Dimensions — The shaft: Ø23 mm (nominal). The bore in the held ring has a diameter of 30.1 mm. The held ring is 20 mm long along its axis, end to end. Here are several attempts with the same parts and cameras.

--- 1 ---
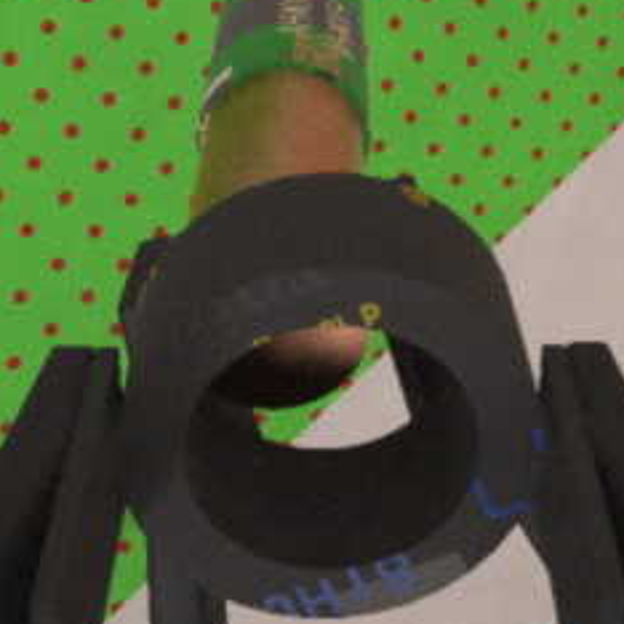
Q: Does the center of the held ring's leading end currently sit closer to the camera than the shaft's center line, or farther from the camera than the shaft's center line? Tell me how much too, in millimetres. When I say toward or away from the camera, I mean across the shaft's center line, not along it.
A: Farther, 0.1 mm
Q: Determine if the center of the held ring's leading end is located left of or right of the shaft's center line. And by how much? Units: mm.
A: Right, 6.4 mm
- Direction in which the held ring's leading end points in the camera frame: [-0.07, -0.39, 0.92]
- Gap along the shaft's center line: 2.1 mm

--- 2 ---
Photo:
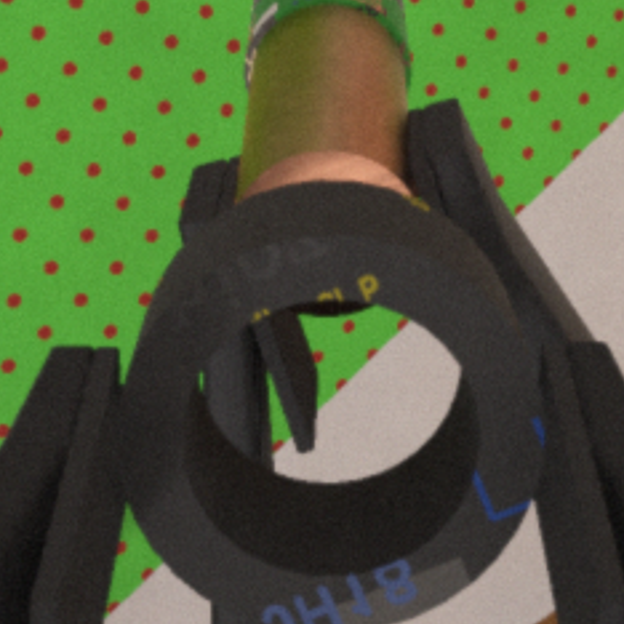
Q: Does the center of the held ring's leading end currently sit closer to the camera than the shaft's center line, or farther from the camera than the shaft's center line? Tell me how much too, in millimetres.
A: Farther, 8.9 mm
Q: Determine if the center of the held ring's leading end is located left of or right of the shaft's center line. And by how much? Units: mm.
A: Right, 0.4 mm
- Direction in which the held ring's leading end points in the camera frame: [-0.04, -0.20, 0.98]
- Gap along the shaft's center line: 13.1 mm

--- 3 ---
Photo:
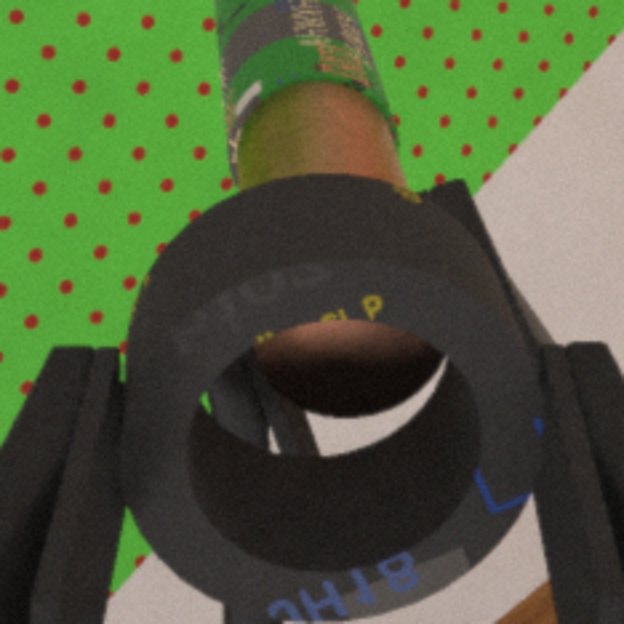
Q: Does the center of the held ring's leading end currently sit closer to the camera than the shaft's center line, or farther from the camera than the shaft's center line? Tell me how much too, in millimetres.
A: Closer, 2.0 mm
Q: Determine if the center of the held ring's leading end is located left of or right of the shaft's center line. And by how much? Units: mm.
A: Left, 4.1 mm
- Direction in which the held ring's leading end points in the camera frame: [-0.12, -0.34, 0.93]
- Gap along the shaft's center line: 3.0 mm

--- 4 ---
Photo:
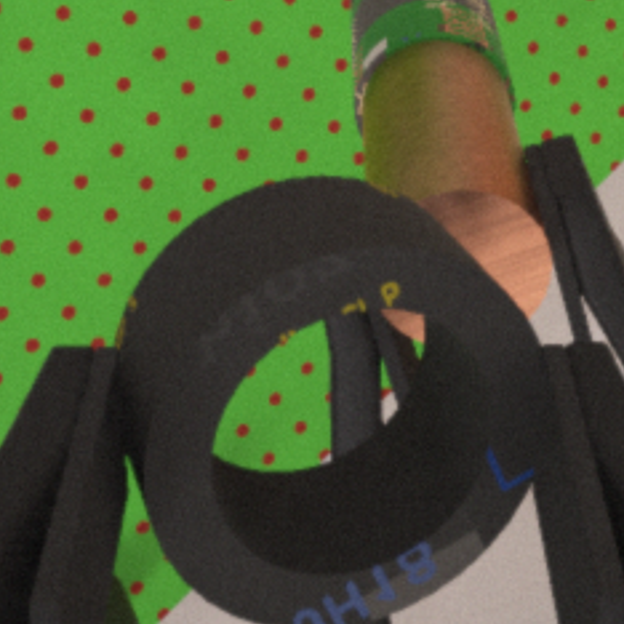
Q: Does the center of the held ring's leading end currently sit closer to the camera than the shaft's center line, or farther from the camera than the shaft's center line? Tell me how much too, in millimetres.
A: Closer, 1.4 mm
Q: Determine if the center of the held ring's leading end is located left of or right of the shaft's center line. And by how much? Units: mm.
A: Left, 19.7 mm
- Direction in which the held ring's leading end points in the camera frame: [-0.33, -0.28, 0.90]
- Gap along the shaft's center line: 17.9 mm

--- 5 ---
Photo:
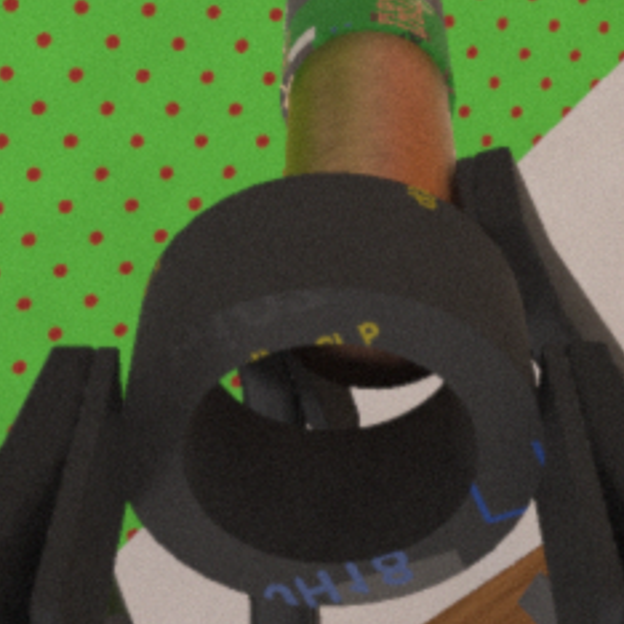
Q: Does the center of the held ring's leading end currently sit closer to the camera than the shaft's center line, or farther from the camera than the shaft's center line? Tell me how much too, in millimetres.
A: Farther, 0.5 mm
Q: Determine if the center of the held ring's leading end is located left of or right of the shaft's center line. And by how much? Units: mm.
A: Left, 5.2 mm
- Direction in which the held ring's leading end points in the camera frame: [-0.02, -0.48, 0.87]
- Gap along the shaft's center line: 2.3 mm

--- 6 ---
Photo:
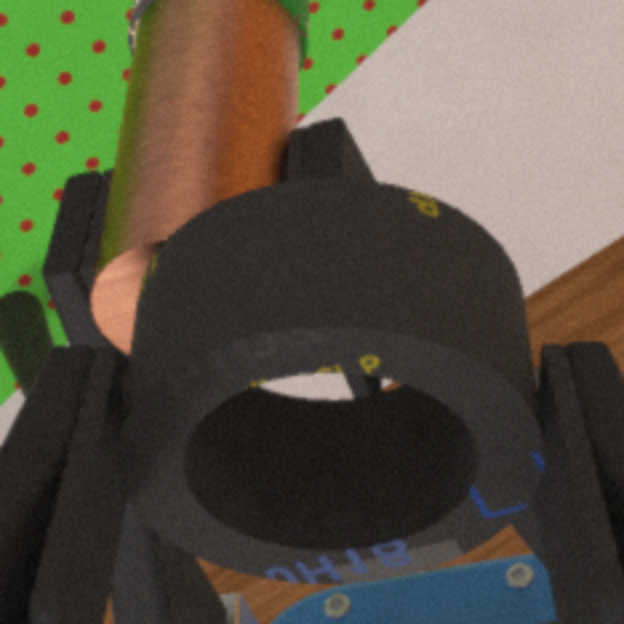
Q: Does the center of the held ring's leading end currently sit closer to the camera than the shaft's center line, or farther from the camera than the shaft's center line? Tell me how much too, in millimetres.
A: Closer, 3.4 mm
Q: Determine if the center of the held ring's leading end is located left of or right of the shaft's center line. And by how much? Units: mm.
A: Right, 15.8 mm
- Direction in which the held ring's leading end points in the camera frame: [-0.03, -0.63, 0.78]
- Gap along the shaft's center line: 3.4 mm

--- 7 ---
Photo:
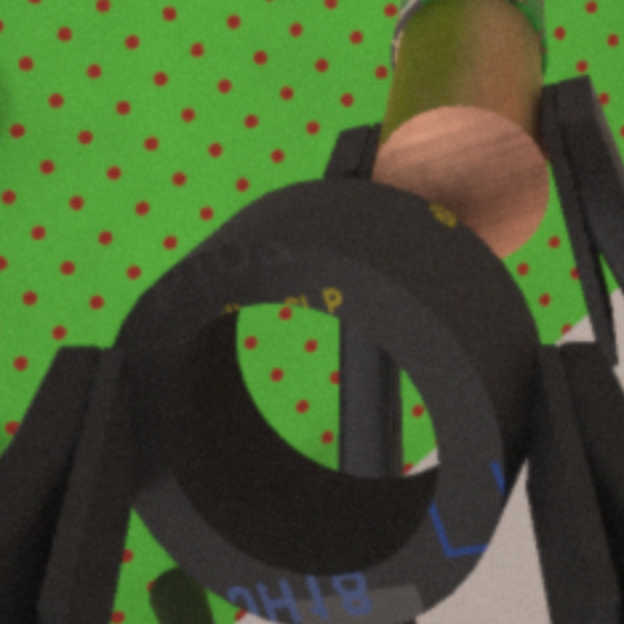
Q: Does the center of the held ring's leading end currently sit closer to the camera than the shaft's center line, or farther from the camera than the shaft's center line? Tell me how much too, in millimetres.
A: Farther, 9.4 mm
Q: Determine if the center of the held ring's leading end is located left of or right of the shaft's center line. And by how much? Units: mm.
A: Left, 9.7 mm
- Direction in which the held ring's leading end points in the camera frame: [0.31, -0.24, 0.92]
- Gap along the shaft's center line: 28.0 mm

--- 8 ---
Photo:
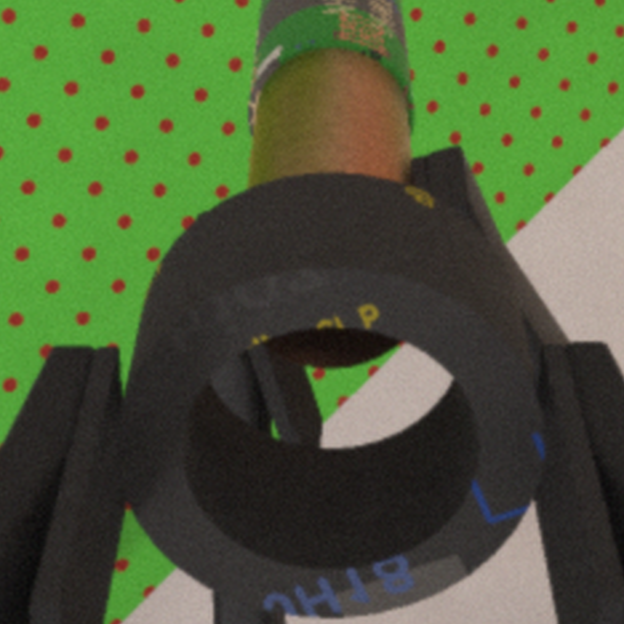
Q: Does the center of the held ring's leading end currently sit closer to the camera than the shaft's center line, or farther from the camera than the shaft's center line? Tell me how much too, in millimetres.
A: 0.0 mm
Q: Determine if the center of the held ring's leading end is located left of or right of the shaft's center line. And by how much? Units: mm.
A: 0.0 mm
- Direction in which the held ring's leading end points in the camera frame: [-0.03, -0.39, 0.92]
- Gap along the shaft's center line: 10.8 mm
